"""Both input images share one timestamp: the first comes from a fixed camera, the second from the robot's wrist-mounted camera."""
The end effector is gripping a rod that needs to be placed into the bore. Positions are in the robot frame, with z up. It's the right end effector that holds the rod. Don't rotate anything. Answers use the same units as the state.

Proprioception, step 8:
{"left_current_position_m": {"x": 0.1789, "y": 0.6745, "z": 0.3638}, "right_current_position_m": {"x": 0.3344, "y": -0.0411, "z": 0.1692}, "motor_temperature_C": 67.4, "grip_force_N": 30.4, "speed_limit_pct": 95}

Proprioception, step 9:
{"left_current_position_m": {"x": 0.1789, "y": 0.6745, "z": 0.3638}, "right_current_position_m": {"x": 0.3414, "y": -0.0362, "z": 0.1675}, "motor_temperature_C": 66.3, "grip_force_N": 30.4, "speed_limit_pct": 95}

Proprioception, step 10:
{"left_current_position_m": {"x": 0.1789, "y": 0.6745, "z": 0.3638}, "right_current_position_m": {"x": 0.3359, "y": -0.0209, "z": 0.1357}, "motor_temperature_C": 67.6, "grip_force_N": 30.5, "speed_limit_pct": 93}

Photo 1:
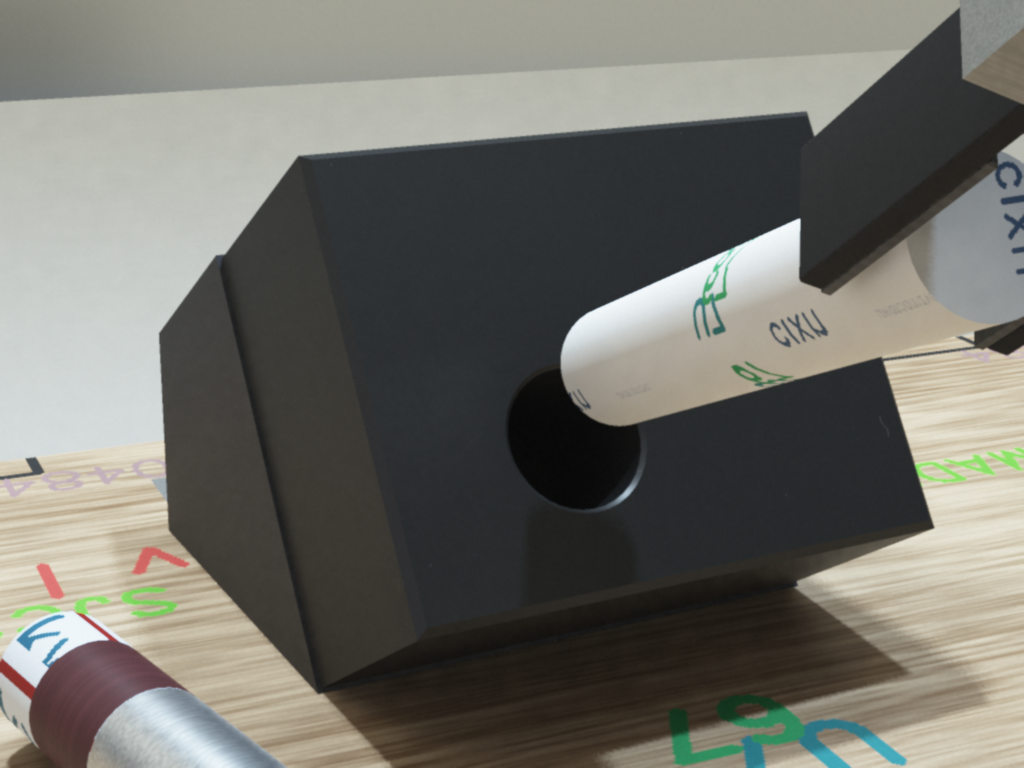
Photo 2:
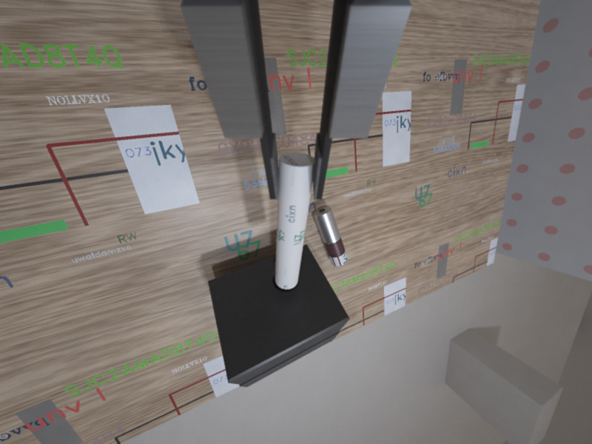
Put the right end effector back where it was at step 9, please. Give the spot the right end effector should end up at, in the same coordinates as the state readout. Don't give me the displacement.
{"x": 0.3414, "y": -0.0362, "z": 0.1675}
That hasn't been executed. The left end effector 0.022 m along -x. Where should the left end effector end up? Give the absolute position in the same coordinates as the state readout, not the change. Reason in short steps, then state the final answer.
Now at {"x": 0.1789, "y": 0.6745, "z": 0.3638}
Move by {"x": -0.0220, "y": 0.0000, "z": 0.0000}
x: 0.1789 - 0.0220 = 0.1569
y: 0.6745 + 0.0000 = 0.6745
z: 0.3638 + 0.0000 = 0.3638
Final answer: {"x": 0.1569, "y": 0.6745, "z": 0.3638}
